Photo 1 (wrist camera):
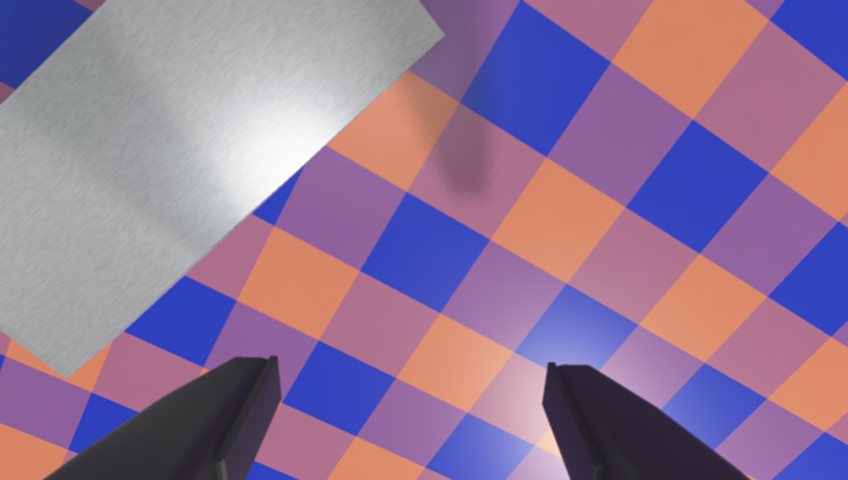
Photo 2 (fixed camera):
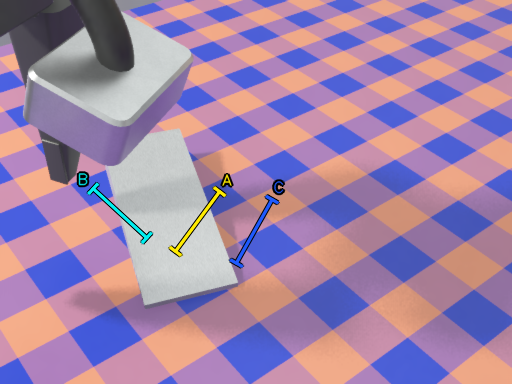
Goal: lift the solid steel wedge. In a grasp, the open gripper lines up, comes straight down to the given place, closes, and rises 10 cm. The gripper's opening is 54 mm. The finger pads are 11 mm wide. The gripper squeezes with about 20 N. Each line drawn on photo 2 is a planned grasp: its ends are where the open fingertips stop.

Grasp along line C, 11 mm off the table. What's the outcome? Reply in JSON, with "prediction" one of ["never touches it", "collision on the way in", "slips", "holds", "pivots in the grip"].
{"prediction": "never touches it"}
